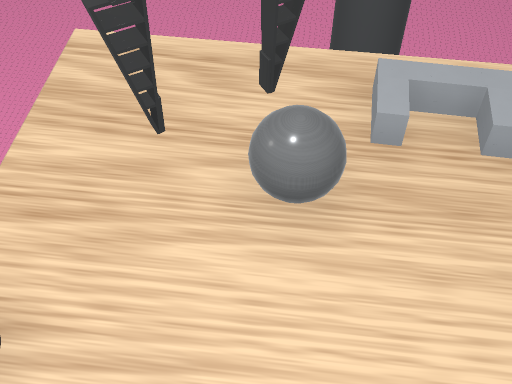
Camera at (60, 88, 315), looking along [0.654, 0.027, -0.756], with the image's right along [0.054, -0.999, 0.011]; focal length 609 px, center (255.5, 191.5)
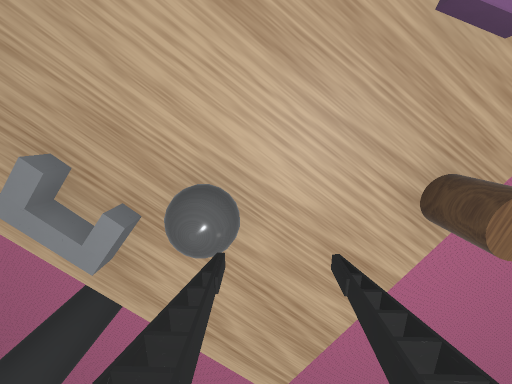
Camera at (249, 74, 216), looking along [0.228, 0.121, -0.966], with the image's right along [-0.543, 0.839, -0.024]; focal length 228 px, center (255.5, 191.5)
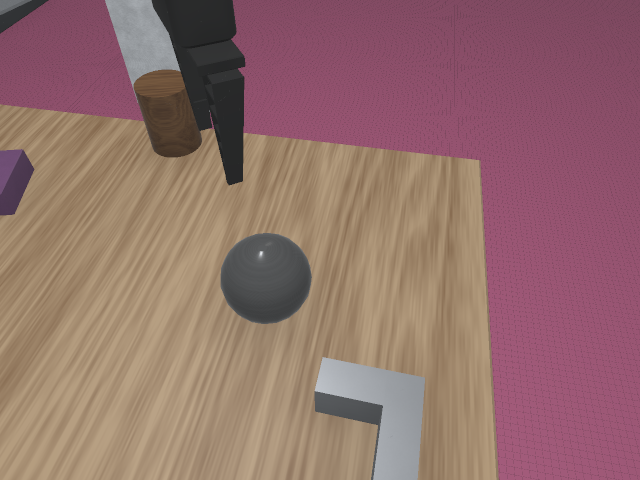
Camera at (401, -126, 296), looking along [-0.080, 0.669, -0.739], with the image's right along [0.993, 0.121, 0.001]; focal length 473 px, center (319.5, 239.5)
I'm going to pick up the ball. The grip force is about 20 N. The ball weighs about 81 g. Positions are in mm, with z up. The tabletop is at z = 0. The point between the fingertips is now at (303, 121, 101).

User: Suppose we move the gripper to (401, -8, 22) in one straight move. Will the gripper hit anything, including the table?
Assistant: Yes
